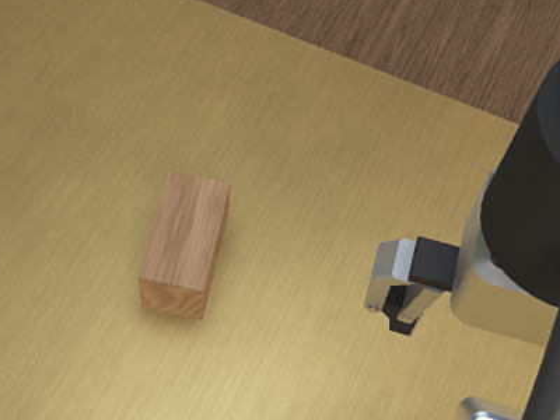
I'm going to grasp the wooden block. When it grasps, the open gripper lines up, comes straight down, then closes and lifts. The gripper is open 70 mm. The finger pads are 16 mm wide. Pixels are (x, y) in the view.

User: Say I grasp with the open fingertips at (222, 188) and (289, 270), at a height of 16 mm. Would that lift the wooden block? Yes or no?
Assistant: No
